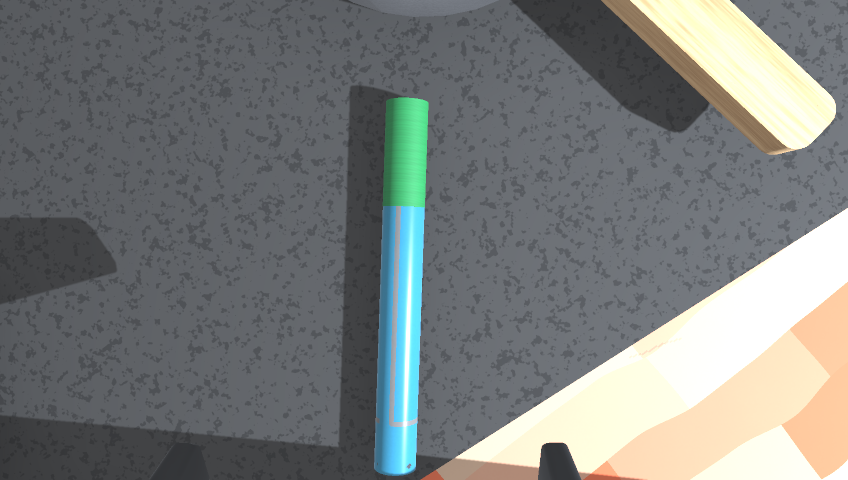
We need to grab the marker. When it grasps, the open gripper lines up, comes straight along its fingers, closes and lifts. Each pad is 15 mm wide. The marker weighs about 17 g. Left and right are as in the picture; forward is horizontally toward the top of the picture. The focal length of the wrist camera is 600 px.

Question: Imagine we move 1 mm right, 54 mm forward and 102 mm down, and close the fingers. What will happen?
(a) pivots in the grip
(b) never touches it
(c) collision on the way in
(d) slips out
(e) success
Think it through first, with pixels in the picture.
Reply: Open fingertips: [310, 222] and [498, 220]
Their height above the table: 7 mm
Way in: clear.
The fingers overlap it by 15 mm from their tips.
Width at the pads: 15 mm
Once gripped, the pads press on it head-on.
Weight: about 17 g
Center of mass: [401, 284]
The pads can hold that.
Answer: e

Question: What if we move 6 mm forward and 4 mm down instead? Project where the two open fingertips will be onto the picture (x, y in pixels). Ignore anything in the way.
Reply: [212, 426] and [536, 425]

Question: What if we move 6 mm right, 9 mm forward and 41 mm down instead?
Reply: [281, 376] and [536, 375]

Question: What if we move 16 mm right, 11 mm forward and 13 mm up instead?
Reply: [258, 434] and [634, 434]

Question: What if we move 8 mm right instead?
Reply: [241, 462] and [576, 462]

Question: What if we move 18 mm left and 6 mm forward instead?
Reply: [124, 433] and [456, 433]

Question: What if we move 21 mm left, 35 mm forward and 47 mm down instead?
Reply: [197, 281] and [442, 279]
